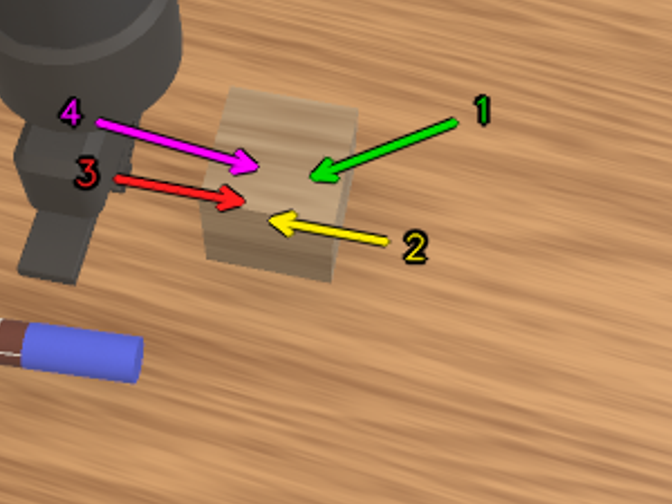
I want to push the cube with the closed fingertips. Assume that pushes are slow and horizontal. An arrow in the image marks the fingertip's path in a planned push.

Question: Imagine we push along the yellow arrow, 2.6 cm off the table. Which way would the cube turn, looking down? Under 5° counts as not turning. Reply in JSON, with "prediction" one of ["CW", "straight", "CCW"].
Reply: {"prediction": "CW"}
